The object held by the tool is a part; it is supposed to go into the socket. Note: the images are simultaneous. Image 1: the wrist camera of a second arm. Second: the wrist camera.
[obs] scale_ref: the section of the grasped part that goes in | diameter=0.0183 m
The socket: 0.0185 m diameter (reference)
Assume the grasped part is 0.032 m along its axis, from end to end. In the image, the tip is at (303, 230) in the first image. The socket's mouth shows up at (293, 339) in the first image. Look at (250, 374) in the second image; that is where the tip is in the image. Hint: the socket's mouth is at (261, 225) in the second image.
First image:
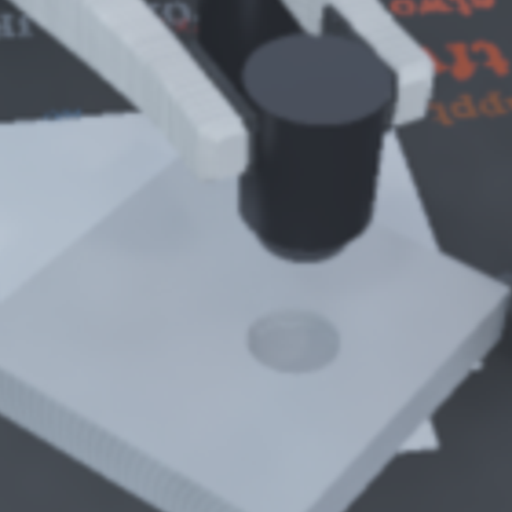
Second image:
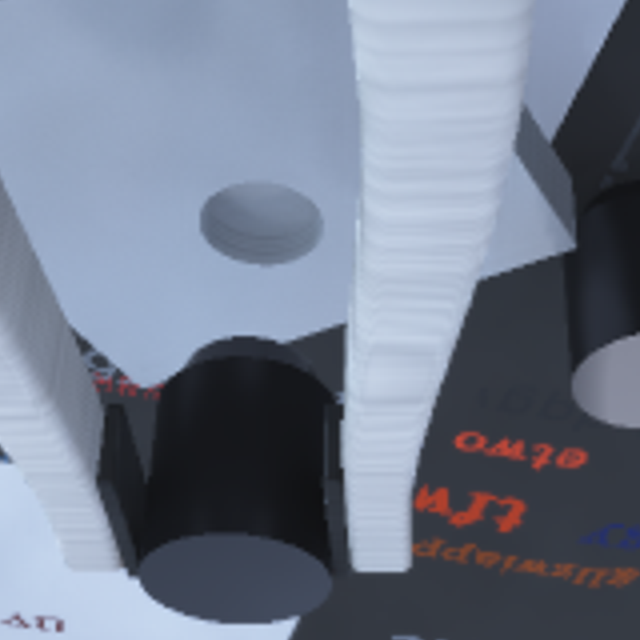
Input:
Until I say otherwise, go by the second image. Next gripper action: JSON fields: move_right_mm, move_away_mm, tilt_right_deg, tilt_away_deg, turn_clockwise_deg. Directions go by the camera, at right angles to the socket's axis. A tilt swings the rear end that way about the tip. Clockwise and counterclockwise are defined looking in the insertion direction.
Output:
{"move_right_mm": 0.1, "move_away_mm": 0.0, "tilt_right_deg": 0, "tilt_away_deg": 0, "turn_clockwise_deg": 0}
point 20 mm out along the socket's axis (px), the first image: (300, 261)
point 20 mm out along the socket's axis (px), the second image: (253, 332)
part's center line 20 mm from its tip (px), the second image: (241, 499)
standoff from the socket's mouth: 27.2 mm
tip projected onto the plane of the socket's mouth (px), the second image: (261, 225)
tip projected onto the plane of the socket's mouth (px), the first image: (293, 339)
